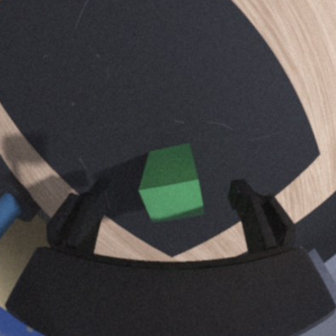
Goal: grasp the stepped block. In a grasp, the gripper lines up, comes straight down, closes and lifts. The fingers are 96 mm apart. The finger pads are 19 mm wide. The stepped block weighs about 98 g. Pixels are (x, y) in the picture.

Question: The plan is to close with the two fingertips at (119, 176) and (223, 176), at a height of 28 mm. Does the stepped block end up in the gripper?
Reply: Yes.
